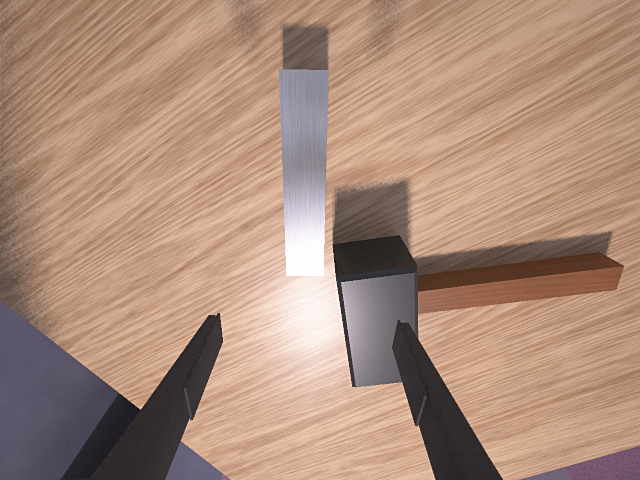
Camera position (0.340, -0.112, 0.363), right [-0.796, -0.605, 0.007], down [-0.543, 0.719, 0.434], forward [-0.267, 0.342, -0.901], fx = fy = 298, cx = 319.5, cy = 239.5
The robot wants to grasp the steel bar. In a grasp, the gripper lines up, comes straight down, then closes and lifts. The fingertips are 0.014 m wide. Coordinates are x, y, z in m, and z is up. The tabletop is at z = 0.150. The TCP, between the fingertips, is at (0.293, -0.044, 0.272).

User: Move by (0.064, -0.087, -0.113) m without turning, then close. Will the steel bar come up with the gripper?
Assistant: No.
